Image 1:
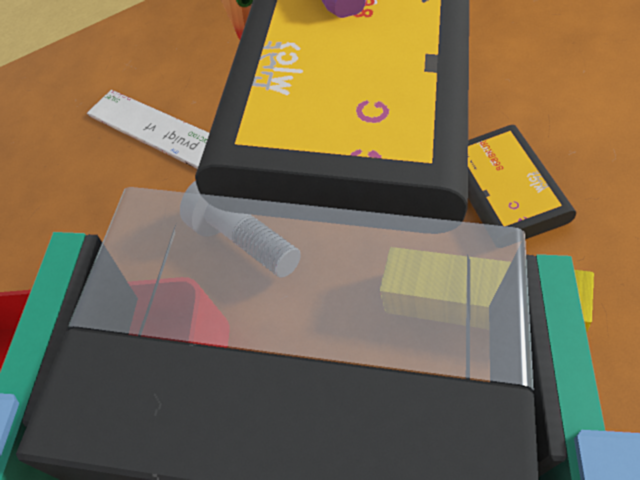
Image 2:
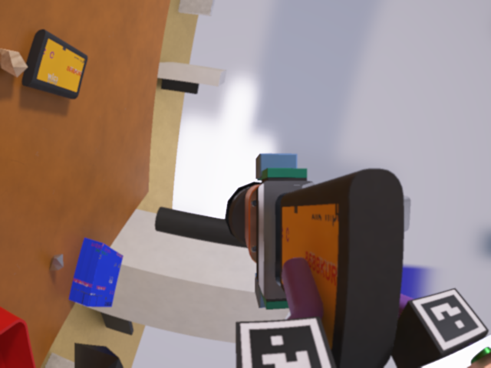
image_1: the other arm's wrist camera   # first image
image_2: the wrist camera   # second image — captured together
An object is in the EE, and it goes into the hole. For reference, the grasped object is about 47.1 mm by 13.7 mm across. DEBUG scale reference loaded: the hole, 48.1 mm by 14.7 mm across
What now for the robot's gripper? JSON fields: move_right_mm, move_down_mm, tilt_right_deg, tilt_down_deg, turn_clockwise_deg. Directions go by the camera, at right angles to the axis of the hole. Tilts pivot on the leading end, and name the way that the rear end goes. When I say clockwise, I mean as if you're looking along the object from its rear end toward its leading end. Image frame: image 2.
{"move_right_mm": 0.0, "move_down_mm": 0.0, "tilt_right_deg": 0, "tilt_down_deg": 0, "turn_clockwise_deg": 0}
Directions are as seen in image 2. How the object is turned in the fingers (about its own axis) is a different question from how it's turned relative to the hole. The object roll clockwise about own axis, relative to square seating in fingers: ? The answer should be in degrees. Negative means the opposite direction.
0
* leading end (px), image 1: (328, 201)
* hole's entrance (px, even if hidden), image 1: (319, 253)
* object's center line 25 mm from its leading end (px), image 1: (345, 99)
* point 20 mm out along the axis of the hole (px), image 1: (335, 160)
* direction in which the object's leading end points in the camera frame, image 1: [-0.14, 0.84, -0.53]
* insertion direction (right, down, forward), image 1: [-0.14, 0.84, -0.53]
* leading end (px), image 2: (295, 243)
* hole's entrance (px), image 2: (289, 241)
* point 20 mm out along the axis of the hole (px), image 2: (300, 246)
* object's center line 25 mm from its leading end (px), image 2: (311, 252)
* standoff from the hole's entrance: 11 mm
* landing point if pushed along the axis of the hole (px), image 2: (289, 241)
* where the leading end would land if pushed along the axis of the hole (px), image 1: (319, 253)
